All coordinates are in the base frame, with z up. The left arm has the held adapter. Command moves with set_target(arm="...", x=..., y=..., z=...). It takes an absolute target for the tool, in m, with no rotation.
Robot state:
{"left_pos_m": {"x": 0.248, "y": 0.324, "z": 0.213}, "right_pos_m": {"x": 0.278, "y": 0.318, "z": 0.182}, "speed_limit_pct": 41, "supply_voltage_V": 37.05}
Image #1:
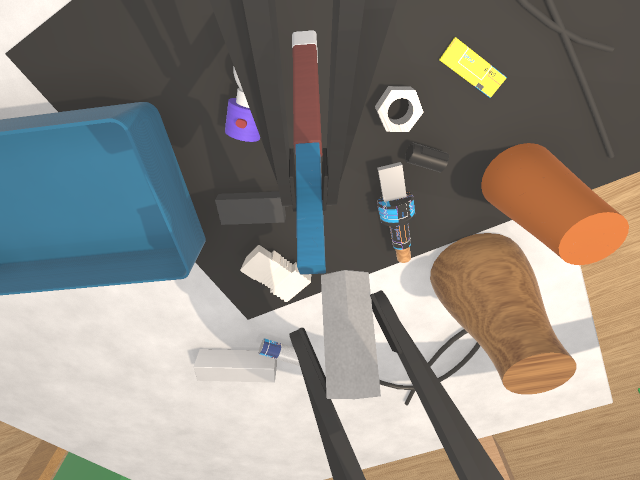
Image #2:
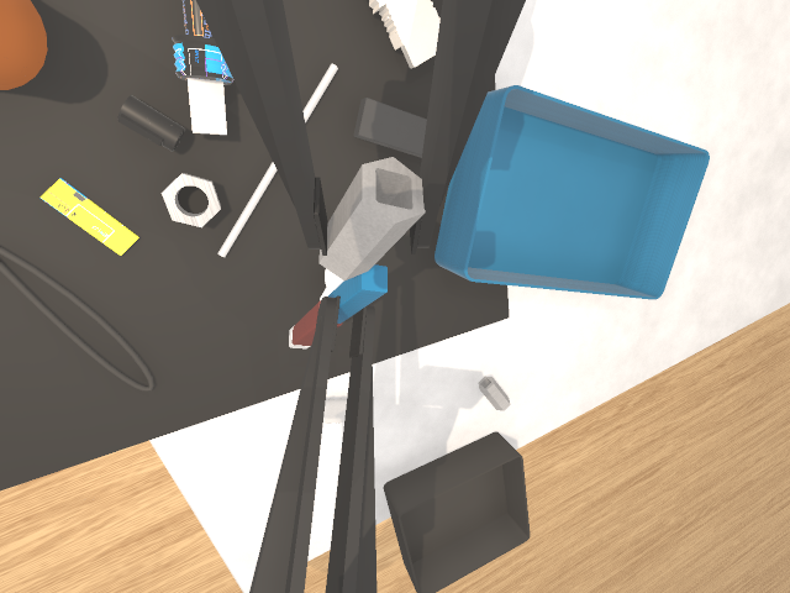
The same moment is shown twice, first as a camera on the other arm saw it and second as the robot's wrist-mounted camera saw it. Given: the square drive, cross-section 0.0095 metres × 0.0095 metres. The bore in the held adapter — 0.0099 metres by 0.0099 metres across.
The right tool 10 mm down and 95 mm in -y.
set_target(arm="right", x=0.278, y=0.223, z=0.172)
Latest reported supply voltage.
37.05 V
